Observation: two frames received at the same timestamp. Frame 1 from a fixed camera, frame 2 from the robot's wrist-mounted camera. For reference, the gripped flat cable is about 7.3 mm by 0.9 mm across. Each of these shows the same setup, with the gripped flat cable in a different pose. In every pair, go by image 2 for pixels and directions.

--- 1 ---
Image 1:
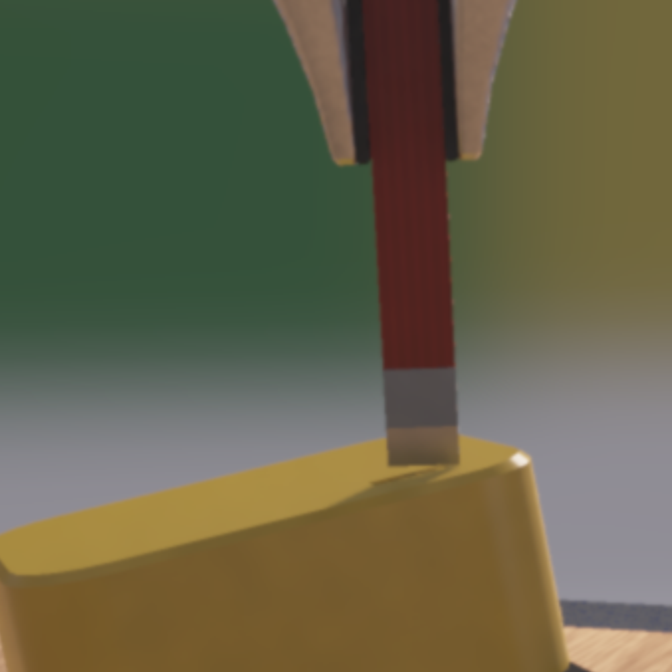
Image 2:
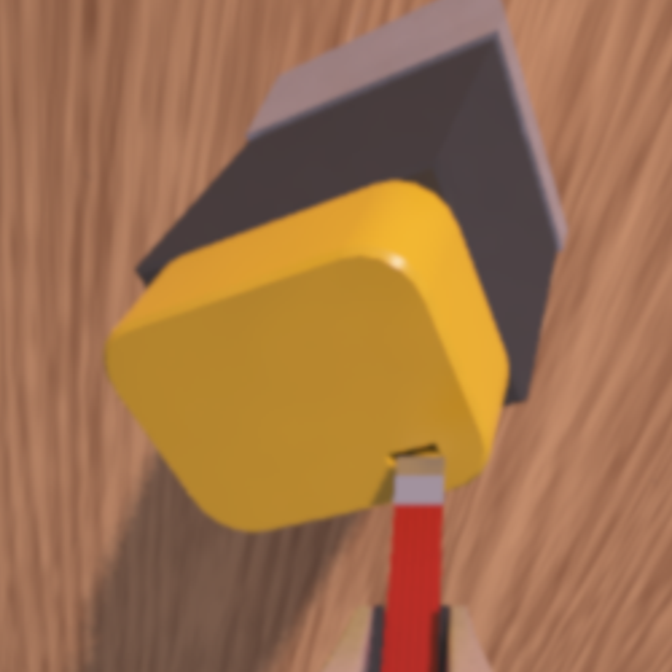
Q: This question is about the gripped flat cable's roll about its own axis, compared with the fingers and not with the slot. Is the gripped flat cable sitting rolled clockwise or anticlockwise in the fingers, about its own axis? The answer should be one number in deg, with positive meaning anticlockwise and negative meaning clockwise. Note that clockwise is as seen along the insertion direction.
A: 0

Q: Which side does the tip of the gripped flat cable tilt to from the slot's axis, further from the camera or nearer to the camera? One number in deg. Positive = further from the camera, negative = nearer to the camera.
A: -4

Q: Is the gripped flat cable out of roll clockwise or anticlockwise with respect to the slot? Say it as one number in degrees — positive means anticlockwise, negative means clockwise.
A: -21

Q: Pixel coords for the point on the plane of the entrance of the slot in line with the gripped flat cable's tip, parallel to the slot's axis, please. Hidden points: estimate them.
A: (421, 456)

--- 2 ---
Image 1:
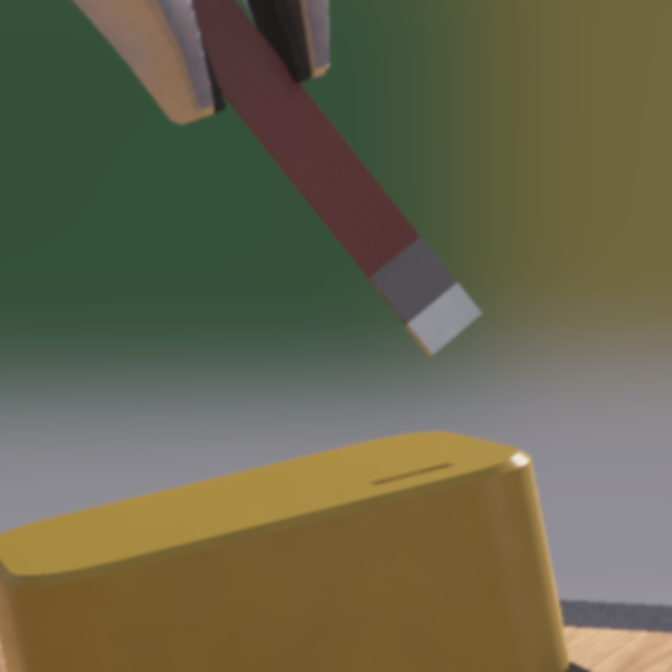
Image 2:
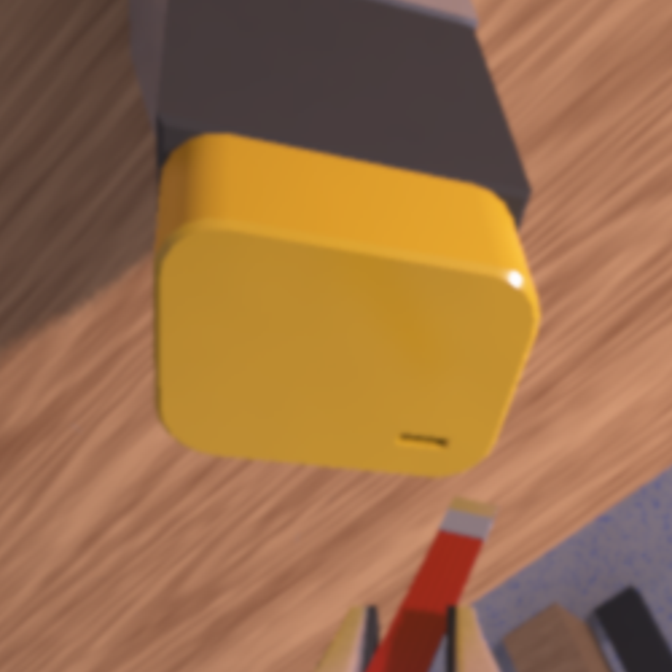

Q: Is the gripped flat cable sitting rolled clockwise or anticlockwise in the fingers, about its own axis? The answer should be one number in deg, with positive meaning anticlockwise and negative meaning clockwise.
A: -6

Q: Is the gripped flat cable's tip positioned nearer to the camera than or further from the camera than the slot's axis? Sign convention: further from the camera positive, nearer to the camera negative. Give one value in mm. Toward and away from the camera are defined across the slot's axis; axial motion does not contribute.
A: +3.1

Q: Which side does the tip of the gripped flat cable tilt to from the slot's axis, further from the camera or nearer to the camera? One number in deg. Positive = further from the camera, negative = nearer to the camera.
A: +19

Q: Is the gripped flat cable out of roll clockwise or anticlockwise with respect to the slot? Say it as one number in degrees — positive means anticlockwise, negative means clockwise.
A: +11

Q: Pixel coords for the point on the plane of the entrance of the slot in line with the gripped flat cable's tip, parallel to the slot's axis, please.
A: (464, 448)

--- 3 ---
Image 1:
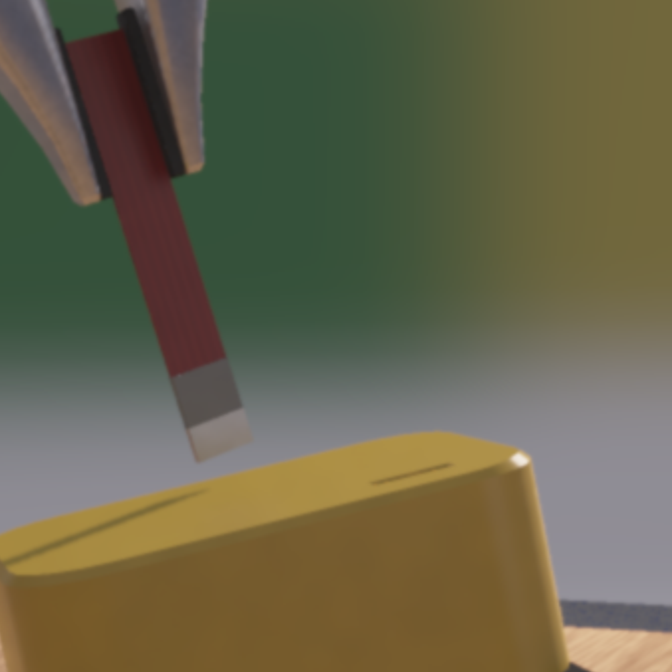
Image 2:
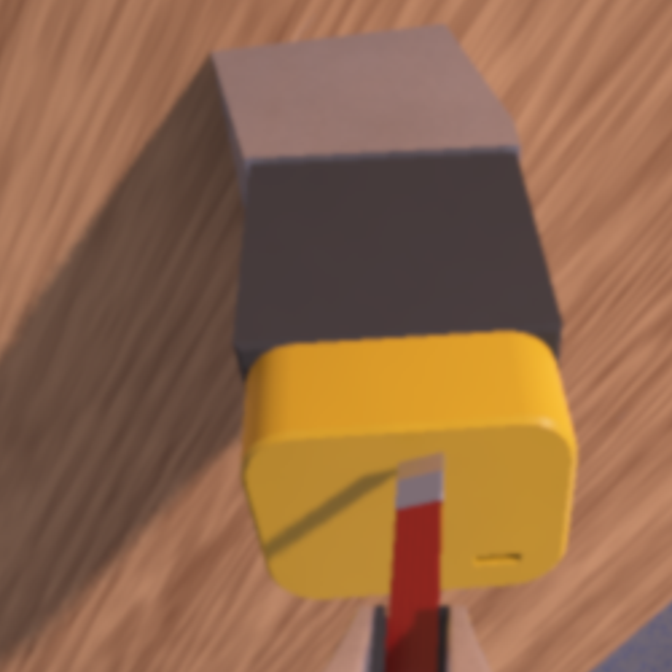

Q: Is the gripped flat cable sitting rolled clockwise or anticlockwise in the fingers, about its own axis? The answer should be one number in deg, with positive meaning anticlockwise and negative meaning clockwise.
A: +17

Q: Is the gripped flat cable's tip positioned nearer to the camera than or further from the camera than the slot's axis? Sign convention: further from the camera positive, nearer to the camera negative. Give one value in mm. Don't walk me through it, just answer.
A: -28.8

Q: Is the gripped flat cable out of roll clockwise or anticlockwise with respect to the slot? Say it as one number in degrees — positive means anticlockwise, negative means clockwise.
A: +17

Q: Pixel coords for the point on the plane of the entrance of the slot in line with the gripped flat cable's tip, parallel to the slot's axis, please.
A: (420, 446)

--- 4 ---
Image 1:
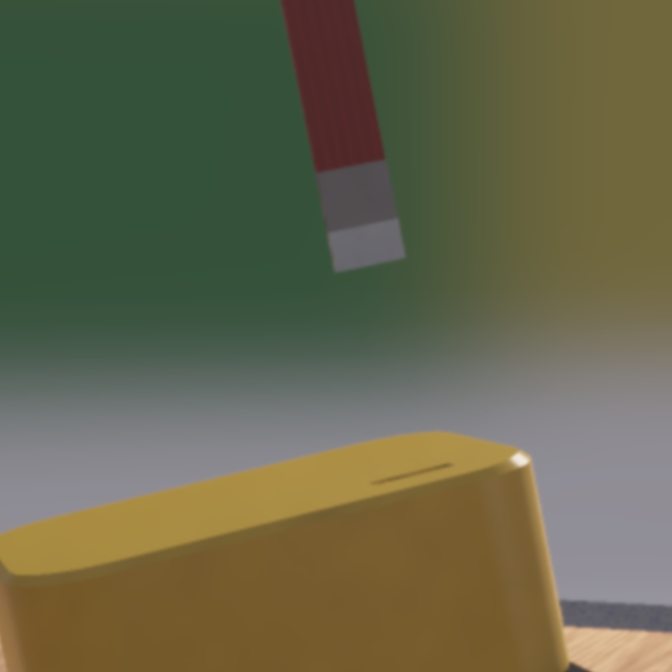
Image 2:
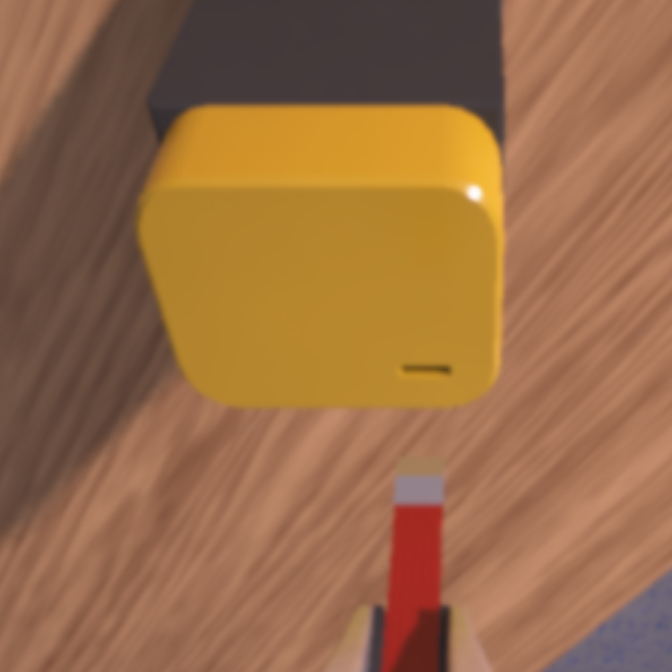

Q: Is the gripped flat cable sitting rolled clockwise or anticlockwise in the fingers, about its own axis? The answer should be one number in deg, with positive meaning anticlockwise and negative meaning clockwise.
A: 0

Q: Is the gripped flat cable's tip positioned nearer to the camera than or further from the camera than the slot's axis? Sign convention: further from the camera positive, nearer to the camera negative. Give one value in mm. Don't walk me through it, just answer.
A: 0.0

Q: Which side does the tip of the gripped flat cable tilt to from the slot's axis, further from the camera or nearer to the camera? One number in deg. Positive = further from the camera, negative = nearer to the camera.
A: 0

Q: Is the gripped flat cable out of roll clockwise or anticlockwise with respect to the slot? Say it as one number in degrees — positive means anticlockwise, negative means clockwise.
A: 0

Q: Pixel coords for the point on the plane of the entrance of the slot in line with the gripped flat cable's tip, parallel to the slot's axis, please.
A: (425, 371)

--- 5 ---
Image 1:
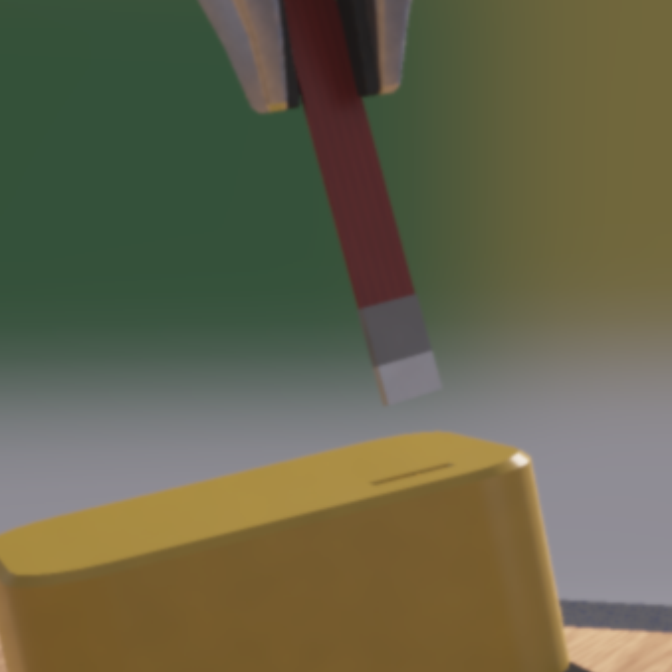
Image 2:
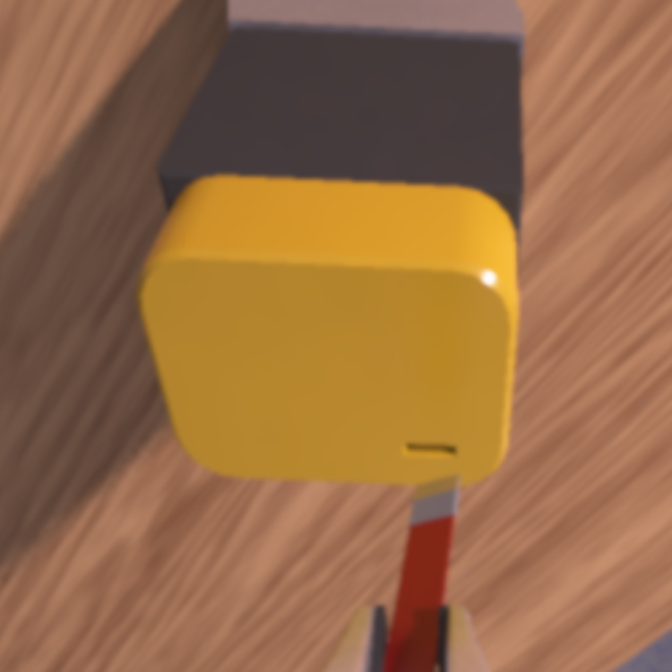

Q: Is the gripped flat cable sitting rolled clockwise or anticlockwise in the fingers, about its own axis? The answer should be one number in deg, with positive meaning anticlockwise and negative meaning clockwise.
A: +21

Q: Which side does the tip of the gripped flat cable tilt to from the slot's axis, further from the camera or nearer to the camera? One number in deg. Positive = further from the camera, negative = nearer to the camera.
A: +5

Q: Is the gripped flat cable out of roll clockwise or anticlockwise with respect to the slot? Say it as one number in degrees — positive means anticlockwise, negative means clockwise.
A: +23

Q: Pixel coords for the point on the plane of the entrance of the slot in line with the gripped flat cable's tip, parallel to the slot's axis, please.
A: (440, 450)

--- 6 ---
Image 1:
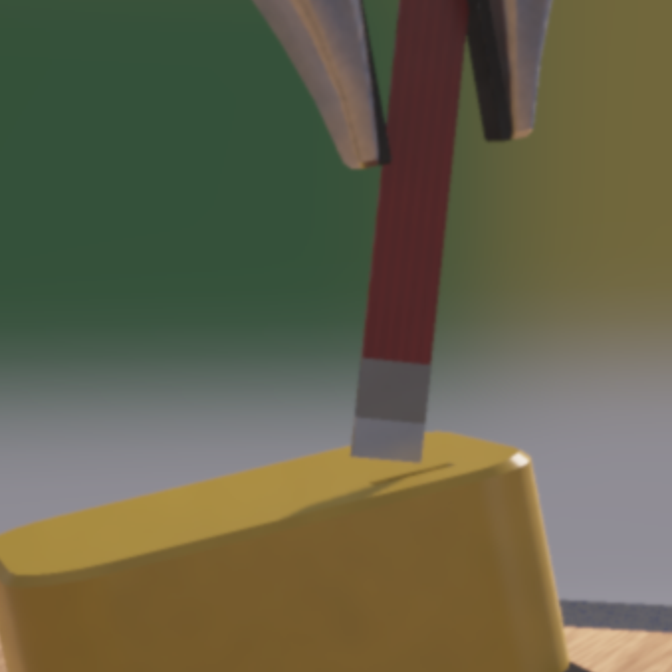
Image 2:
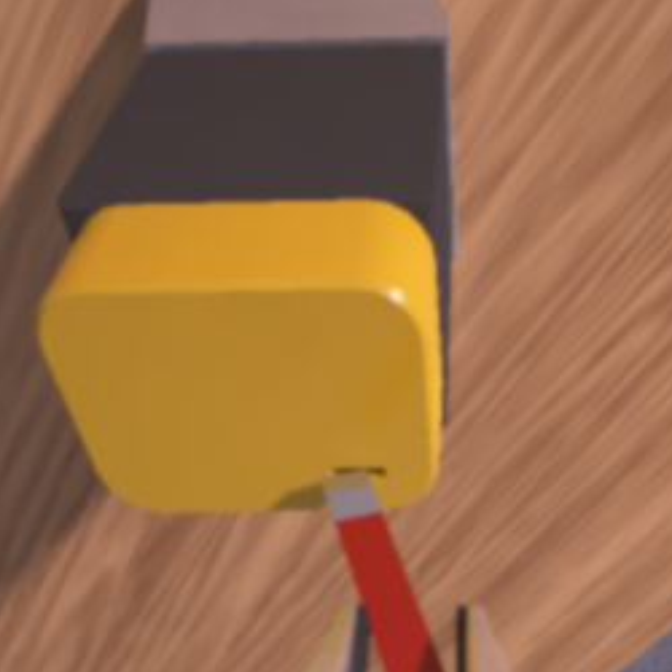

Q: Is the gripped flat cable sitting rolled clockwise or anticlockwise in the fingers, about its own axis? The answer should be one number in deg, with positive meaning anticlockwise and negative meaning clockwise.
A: 0

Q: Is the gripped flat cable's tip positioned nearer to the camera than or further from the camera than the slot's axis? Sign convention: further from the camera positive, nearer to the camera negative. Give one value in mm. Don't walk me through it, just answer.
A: -0.7

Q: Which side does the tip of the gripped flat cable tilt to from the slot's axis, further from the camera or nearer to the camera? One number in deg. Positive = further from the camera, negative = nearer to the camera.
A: +5

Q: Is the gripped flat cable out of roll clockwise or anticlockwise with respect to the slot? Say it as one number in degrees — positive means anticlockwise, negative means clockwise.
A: -1

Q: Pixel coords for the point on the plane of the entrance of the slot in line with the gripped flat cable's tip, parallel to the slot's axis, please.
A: (344, 468)
